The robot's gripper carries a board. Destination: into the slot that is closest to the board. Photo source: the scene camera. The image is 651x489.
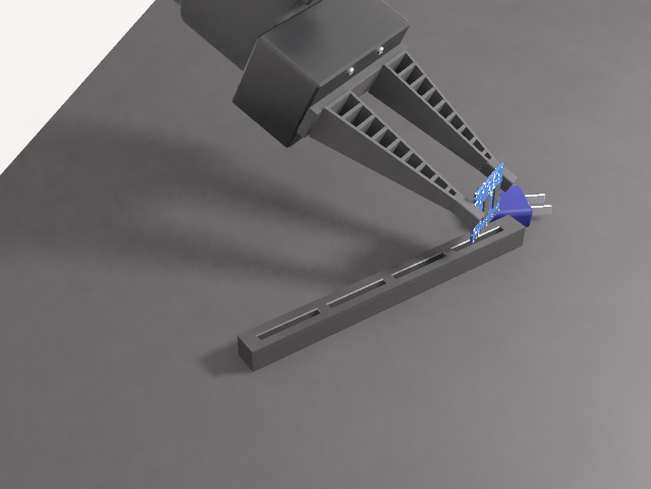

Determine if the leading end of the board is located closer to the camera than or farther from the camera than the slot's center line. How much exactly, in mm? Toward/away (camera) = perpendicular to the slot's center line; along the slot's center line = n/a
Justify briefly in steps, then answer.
Bottom at (484, 226), slot at (478, 238)
Gap along the axis ≈ 12.8 mm
Pushed straight in, it lands at (481, 243)
Its miss has a component of 4.2 px closer to the camera
Scale that way ≈ 0.99 px/mm
Offset = 4.2 / 0.99 = 4.2 mm
Answer: 4.2 mm closer

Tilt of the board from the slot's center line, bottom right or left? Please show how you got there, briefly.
Bottom at (484, 226)
30 mm back along its center line: (488, 186)
If it were straight, that would be at (491, 185)
The difference has a component of 2.7 px left
At about 1.75 px/mm, that's 2.7 / 1.75 = 1.5 mm
Its top leans asin(1.5 / 30) = 3° that way, so its bottom points right
Answer: Right

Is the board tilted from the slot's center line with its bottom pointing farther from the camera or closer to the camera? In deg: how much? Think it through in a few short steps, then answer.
Bottom at (484, 226)
30 mm back along its center line: (488, 186)
If it were straight, that would be at (491, 185)
The difference has a component of 0.6 px closer to the camera
At about 0.96 px/mm, that's 0.6 / 0.96 = 0.6 mm
Its top leans asin(0.6 / 30) = 1° that way, so its bottom points farther from the camera
Answer: 1° farther

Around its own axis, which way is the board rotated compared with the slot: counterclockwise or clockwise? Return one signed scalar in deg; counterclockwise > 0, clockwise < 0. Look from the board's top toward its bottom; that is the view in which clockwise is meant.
23

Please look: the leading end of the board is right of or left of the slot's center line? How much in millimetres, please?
2.7 mm right

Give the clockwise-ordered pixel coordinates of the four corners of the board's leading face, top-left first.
(496, 210), (498, 211), (472, 244), (469, 243)

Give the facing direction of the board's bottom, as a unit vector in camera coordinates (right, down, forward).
[0.04, 0.78, 0.63]
